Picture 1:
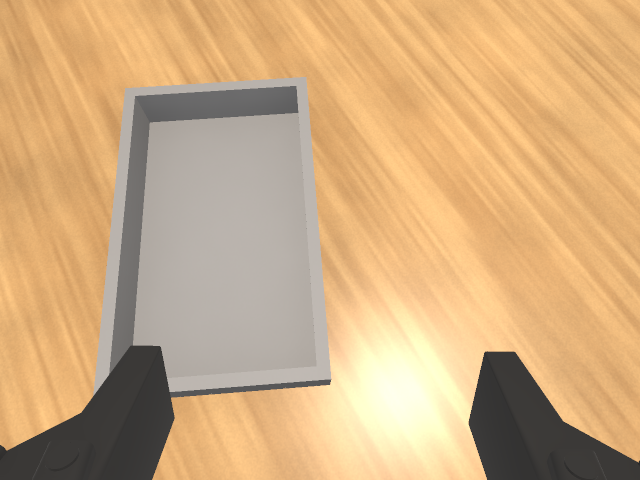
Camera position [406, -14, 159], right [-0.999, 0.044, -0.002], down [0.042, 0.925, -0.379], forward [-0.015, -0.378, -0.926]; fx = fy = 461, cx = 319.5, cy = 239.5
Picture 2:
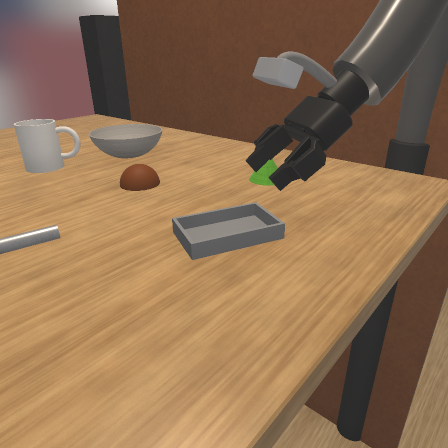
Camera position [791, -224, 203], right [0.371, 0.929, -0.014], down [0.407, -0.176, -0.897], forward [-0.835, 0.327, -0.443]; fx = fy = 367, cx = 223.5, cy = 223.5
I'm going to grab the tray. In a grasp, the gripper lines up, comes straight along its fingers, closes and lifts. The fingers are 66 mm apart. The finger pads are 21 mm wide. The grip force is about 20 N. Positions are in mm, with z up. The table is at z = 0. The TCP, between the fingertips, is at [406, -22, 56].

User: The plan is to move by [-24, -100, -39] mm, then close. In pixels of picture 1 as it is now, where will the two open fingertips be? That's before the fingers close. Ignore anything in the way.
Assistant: [286, 113] and [462, 115]

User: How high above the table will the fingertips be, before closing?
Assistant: 17 mm

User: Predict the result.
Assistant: It's held firmly, and lifts cleanly.

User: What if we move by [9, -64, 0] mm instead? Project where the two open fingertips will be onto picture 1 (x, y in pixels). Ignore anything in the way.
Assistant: [152, 137] and [399, 141]

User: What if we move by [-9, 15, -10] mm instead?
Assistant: [216, 455] and [513, 460]

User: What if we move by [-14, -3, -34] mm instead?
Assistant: [256, 381] and [487, 385]
